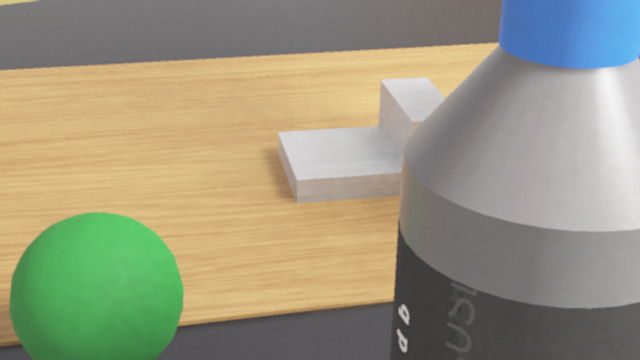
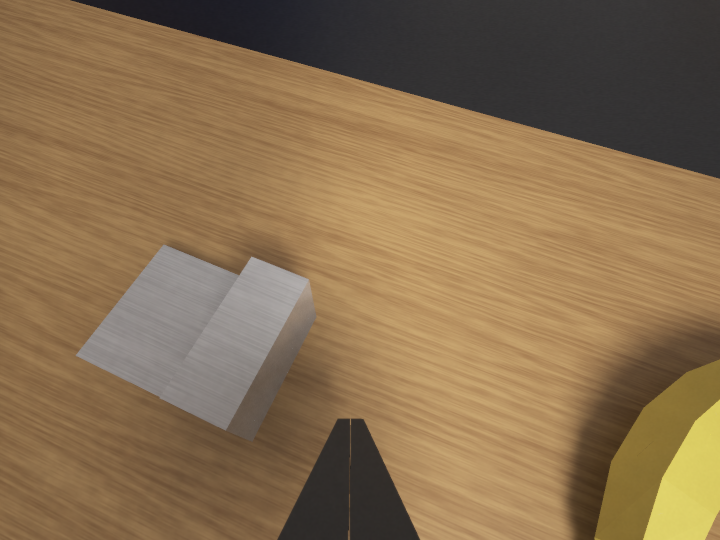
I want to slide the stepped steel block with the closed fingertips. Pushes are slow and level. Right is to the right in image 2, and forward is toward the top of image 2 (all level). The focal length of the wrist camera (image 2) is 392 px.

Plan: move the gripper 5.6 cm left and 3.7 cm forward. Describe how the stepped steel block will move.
It slides along with almost no turn.

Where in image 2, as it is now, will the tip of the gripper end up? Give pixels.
(209, 327)

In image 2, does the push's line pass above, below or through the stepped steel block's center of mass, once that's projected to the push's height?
Through it
